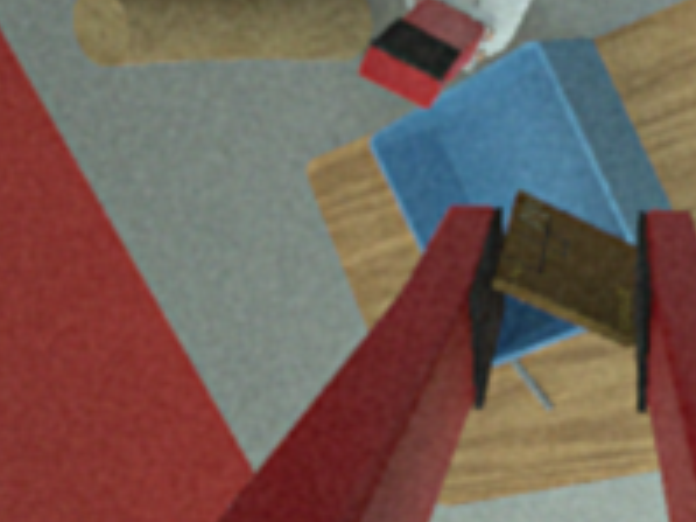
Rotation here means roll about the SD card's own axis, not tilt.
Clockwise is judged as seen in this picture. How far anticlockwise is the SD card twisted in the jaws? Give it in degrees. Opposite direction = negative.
-27
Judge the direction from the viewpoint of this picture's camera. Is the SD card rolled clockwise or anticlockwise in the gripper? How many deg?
Clockwise, 27°
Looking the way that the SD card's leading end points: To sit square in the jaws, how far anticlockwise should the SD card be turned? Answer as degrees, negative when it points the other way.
27
